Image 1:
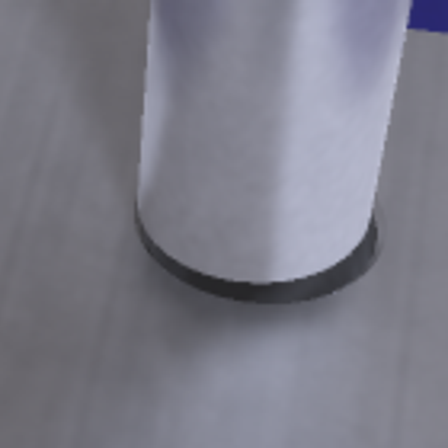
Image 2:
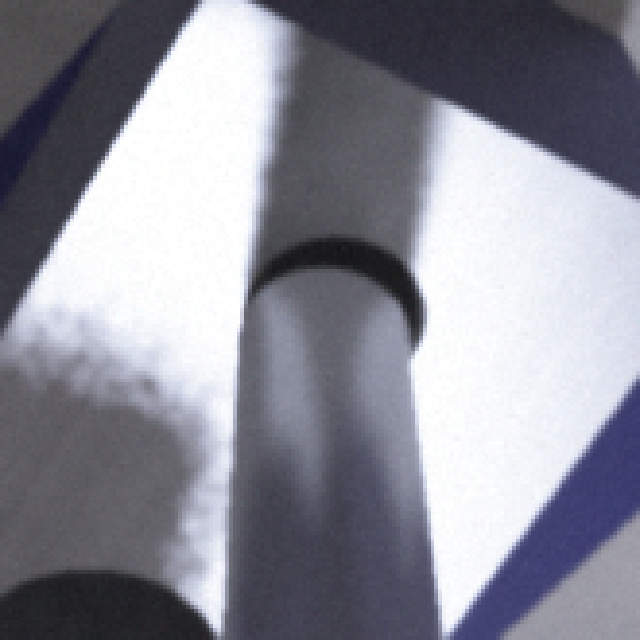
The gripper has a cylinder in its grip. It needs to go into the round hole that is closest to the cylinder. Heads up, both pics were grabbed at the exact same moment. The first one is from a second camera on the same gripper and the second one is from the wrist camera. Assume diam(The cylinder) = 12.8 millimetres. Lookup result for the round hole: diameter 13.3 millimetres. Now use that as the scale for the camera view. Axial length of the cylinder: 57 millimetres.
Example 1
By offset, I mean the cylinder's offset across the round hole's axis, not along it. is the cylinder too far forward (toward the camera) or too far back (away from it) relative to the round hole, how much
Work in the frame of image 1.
too far forward, 1.0 mm
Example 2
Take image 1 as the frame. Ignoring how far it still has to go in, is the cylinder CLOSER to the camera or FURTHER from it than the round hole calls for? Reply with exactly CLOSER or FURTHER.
CLOSER
